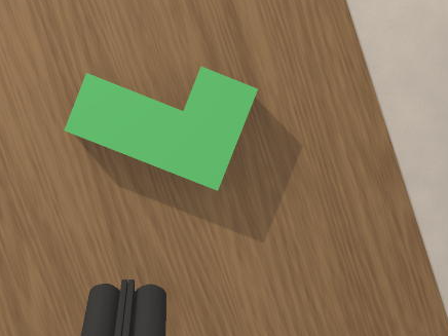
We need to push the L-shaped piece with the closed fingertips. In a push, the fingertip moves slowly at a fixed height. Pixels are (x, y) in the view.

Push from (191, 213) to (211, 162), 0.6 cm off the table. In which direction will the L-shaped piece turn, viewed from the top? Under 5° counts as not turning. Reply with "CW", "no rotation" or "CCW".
CCW
